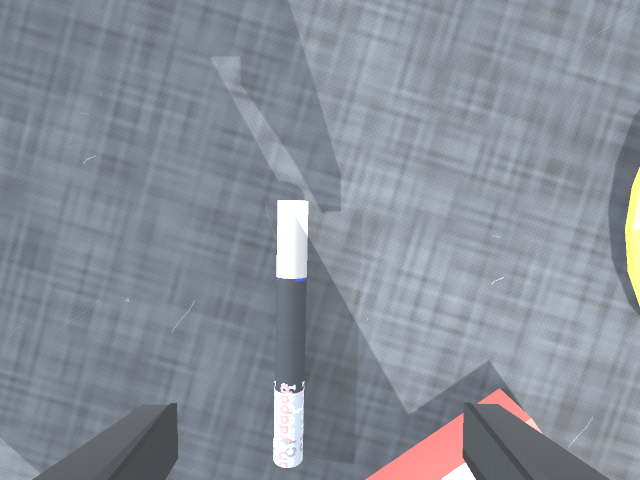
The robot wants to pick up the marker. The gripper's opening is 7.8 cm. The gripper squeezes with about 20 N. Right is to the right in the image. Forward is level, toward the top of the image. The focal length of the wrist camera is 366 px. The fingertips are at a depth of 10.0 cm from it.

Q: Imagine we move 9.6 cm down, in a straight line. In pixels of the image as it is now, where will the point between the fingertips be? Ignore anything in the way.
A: [320, 327]

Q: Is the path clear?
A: Yes
